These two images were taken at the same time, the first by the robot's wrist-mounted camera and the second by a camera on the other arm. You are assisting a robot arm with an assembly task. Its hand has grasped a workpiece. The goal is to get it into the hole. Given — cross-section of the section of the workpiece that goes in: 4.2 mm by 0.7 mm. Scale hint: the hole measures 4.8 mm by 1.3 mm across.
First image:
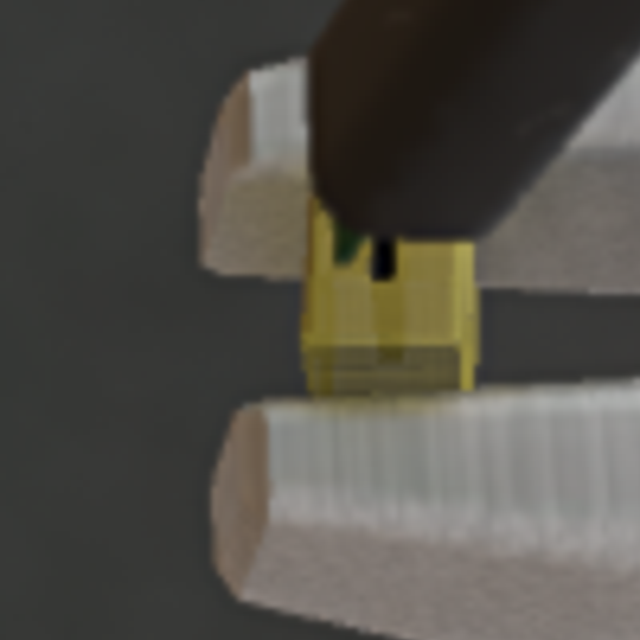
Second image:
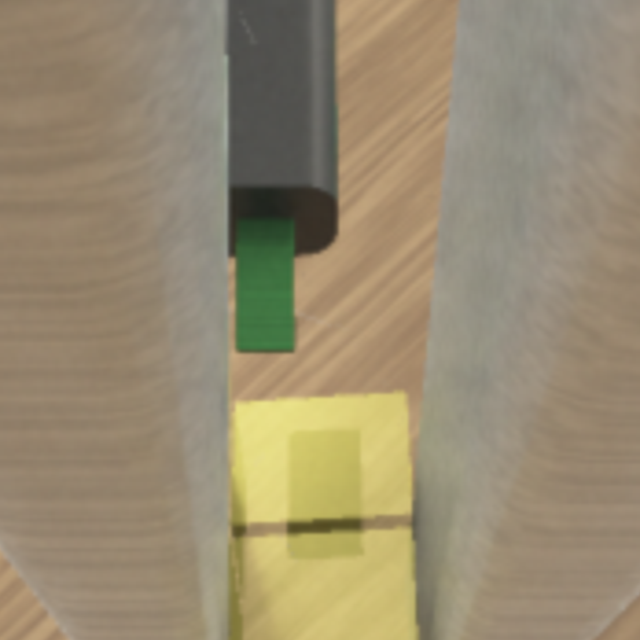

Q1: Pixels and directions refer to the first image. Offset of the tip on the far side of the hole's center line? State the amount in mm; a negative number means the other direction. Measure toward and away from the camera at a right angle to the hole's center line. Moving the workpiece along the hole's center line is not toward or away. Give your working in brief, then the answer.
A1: The first image: tip at [338, 226], hole at [384, 236]
The second image: tip at [265, 351], hole at [324, 436]
Let g be the gap along the axis, d the offset away from the first image's camera, and s the offset to the right in the first image
s ≈ -2.1 mm
In the first image it looks 0.7 mm out along the axis: 0.41 g + 0.91 d + 0.01 s = 0.7
In the second image it looks 6.0 mm out along the axis: 0.68 g - 0.06 d + 0.73 s = 6.0
Solving: g = 10.7 mm, d = -4.0 mm
Final answer: -4.0
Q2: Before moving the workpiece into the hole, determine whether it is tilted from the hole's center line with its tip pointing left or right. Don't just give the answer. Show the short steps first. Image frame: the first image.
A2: Tip at [338, 226]
20 mm back along its center line: [477, 39]
If it were straight, that would be at [311, 32]
The difference has a component of 163.7 px right
At about 23.73 px/mm, that's 163.7 / 23.73 = 6.9 mm
Its rear end leans asin(6.9 / 20) = 20° that way, so its tip points left
Final answer: Left
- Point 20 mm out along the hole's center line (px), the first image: [363, 56]
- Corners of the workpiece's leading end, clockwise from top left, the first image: [328, 184], [343, 185], [348, 268], [332, 267]
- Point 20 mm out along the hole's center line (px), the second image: [323, 247]
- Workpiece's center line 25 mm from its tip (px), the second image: [265, 54]
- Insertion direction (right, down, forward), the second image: [-0.02, 0.75, -0.66]
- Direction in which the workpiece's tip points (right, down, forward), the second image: [0.00, 0.93, -0.36]
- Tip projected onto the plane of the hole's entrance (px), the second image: [263, 456]
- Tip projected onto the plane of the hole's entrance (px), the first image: [350, 315]
